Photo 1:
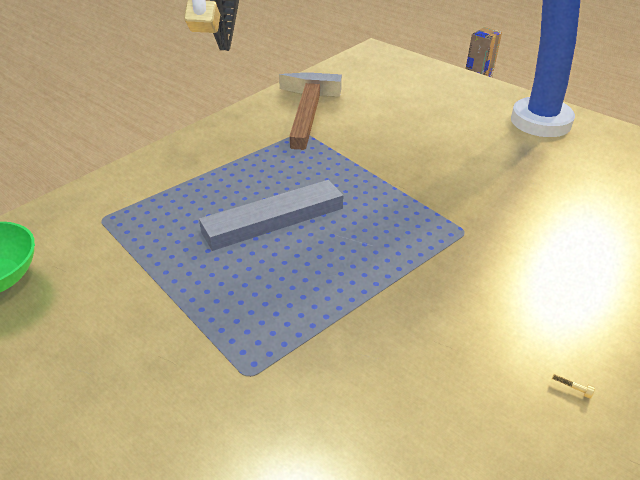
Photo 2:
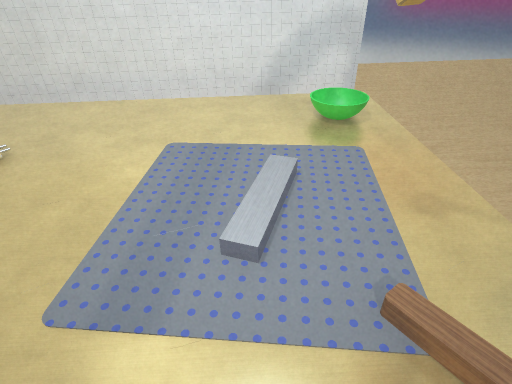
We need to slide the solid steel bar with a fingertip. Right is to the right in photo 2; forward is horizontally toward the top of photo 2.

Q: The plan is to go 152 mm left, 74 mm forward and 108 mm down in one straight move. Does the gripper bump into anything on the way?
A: No
